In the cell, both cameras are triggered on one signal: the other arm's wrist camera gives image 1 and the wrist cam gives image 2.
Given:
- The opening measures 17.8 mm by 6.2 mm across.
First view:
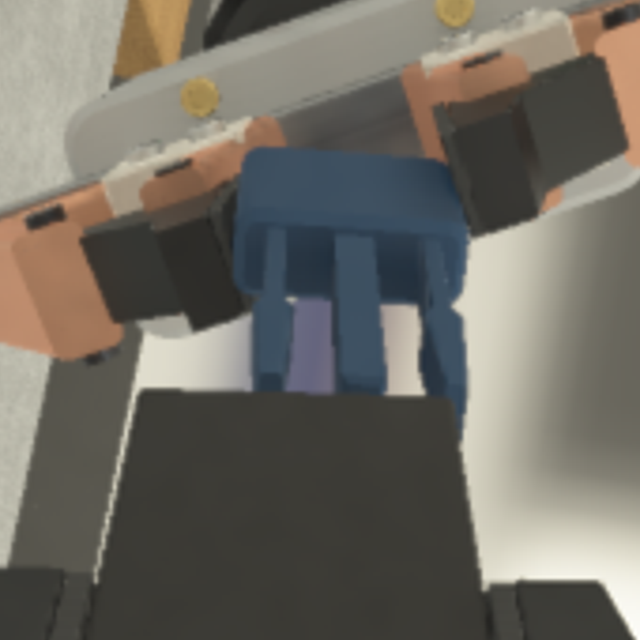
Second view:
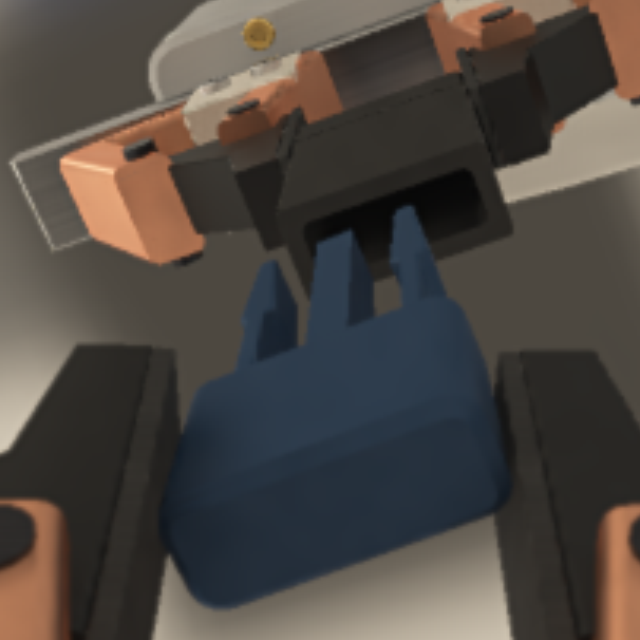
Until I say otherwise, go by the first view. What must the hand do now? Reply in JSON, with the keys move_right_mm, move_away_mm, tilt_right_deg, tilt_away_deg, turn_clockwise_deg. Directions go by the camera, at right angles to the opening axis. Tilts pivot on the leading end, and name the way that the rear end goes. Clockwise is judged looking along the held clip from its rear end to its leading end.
{"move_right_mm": -4.9, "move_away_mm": -0.1, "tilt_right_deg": 1, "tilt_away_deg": 0, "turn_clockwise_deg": 2}
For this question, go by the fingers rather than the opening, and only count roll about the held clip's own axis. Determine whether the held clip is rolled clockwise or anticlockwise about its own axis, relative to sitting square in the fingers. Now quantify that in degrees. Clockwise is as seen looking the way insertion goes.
anticlockwise, 24°
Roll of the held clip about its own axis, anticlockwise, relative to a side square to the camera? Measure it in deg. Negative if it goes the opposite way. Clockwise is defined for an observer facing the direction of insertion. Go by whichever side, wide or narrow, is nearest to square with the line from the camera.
9
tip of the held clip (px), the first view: x=362, y=412
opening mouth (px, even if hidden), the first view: x=294, y=456
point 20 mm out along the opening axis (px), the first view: x=298, y=332
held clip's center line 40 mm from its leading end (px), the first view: x=347, y=214
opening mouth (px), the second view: x=394, y=223
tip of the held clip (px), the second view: x=346, y=261
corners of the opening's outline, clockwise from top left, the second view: x=298, y=225, x=470, y=165, x=490, y=222, x=321, y=280
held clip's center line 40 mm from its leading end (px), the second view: x=335, y=461
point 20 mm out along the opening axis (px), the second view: x=396, y=294
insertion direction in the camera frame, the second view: [0.00, -0.33, 0.94]
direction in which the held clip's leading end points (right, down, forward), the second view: [-0.01, -0.33, 0.94]
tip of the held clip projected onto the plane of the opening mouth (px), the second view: x=348, y=239
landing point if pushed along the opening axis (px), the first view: x=364, y=457
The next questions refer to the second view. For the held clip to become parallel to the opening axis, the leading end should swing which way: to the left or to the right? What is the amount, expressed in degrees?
right, 1°
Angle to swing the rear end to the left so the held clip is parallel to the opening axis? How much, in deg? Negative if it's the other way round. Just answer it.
1
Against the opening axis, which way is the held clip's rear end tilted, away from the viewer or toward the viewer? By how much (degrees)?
0°
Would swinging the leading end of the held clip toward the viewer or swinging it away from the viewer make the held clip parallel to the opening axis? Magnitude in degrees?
0°
